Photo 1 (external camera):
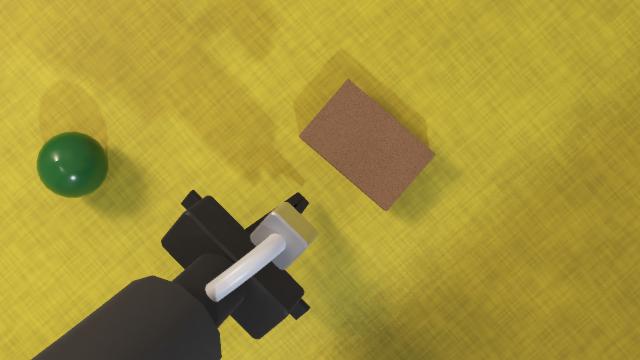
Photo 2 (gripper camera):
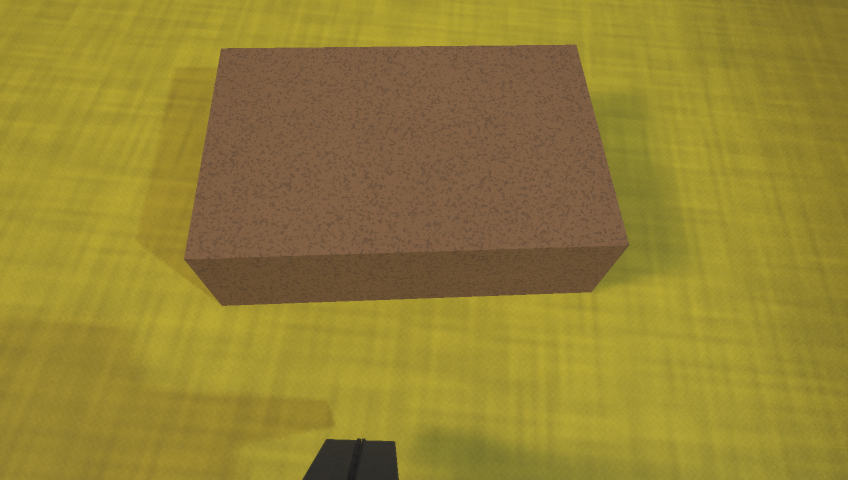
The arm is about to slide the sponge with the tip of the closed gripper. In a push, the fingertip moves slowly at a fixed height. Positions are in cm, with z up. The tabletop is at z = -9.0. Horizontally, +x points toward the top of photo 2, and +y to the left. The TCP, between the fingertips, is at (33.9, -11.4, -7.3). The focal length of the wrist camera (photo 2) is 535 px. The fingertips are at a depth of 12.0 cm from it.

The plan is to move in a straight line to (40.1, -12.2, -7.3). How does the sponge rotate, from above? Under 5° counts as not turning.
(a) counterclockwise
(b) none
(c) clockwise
b
